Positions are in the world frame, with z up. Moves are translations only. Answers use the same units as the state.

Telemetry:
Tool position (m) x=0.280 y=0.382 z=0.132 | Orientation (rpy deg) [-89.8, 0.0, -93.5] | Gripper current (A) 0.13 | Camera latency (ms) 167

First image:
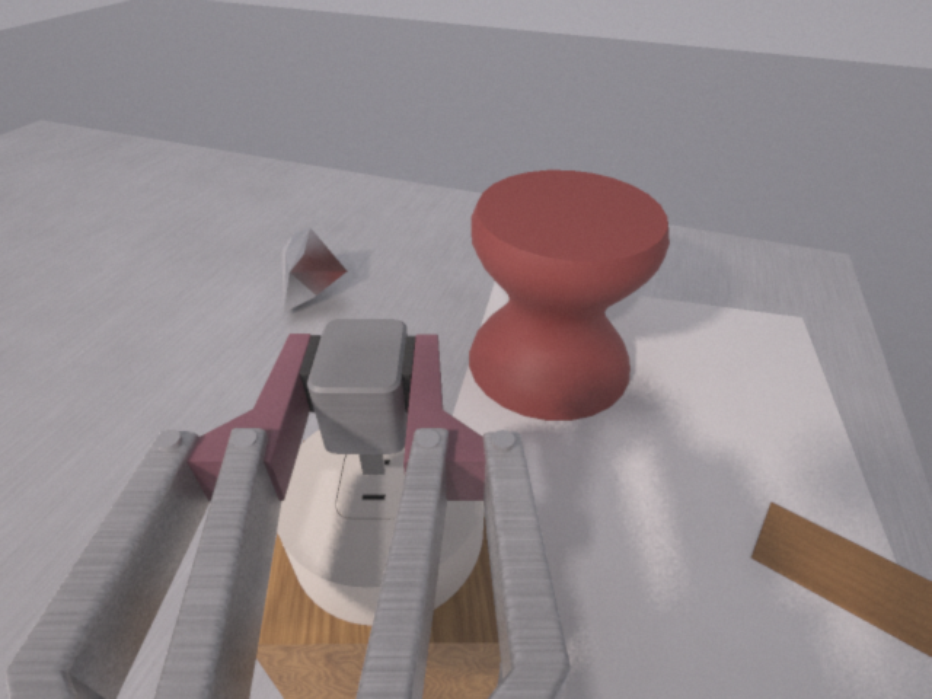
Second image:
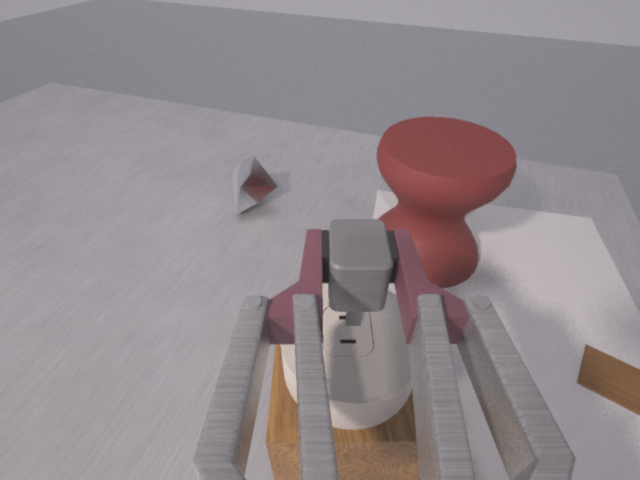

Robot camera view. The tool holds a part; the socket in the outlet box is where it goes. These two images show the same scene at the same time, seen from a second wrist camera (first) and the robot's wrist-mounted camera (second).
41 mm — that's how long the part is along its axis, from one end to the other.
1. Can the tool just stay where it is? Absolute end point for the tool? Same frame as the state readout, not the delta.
x=0.280 y=0.382 z=0.132
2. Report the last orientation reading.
[-89.8, 0.0, -93.5]
